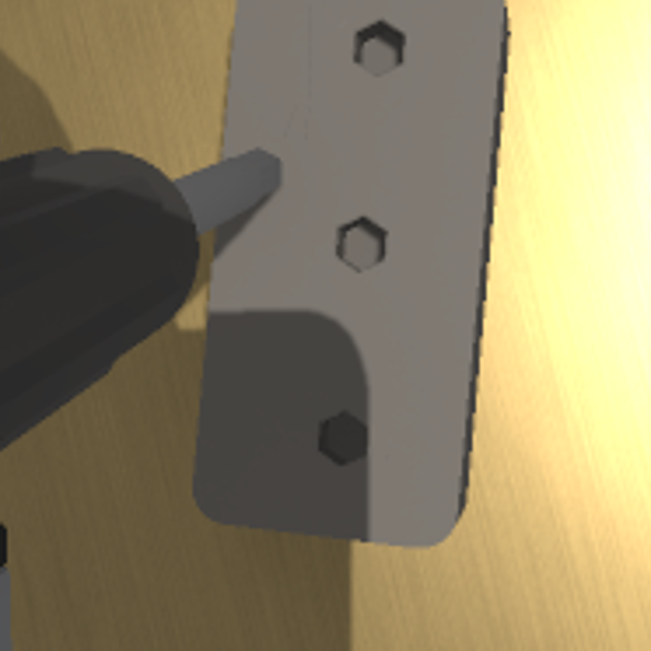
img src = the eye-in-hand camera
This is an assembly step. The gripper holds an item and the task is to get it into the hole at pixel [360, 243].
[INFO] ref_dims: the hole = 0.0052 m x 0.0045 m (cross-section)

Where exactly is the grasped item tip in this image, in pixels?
(260, 172)

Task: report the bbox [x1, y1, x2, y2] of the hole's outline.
[335, 217, 385, 269]

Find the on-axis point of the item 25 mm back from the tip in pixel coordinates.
(196, 203)

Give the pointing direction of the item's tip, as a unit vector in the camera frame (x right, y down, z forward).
[0.29, -0.18, 0.94]

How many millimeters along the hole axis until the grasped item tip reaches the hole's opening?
Hard to tell from nearly end-on: about 0 to 15 mm. A side view would settle it.

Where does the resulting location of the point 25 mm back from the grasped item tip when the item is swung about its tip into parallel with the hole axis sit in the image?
(205, 142)

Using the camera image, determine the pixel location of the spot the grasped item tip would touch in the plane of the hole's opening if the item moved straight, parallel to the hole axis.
(261, 173)

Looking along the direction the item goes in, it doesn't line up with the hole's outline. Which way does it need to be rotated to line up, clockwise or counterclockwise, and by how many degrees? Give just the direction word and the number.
clockwise 7

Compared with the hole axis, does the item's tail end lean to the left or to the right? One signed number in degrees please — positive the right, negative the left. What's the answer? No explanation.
-2

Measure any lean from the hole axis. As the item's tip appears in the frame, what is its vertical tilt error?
Tip tilted up

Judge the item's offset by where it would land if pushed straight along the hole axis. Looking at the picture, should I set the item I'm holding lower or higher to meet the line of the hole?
lower

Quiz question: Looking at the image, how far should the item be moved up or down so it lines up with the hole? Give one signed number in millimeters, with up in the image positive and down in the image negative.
-6.9 mm
